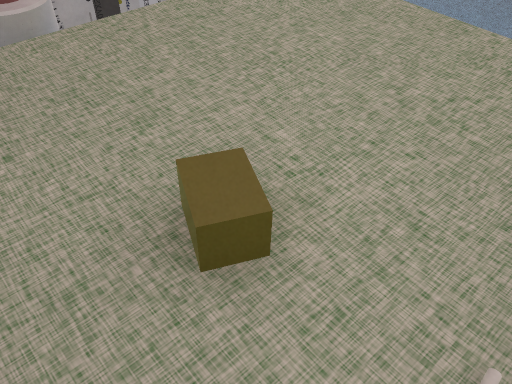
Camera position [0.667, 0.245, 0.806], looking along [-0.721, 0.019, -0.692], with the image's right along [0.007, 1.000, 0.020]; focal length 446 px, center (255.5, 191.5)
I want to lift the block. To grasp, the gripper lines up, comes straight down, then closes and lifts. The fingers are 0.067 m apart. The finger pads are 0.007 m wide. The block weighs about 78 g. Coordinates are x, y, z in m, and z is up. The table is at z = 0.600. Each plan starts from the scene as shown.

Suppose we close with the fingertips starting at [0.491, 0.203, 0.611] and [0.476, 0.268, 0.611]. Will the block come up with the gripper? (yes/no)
yes

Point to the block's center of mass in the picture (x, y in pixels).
[222, 207]

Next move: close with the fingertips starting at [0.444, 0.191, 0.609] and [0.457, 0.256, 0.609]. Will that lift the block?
No

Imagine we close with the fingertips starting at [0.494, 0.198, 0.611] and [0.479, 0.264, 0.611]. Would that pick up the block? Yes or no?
Yes

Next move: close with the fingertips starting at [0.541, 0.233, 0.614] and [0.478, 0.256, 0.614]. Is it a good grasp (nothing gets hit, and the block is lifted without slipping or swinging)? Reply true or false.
false

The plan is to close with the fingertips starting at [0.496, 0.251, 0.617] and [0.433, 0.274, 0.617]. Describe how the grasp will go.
A finger hits the block on the way in.

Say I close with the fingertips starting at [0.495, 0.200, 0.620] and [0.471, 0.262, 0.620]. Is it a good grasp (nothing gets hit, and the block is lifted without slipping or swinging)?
Yes.

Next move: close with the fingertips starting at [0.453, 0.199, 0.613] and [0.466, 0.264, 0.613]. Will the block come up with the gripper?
No.

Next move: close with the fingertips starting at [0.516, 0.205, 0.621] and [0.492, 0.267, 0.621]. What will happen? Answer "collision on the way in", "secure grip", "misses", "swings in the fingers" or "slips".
secure grip

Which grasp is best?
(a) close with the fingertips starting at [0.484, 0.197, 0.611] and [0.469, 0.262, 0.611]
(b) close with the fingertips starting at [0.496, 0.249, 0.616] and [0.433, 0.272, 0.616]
(a)

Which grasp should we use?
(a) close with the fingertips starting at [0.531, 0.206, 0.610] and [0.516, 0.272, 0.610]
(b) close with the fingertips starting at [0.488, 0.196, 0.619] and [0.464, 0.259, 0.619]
(b)
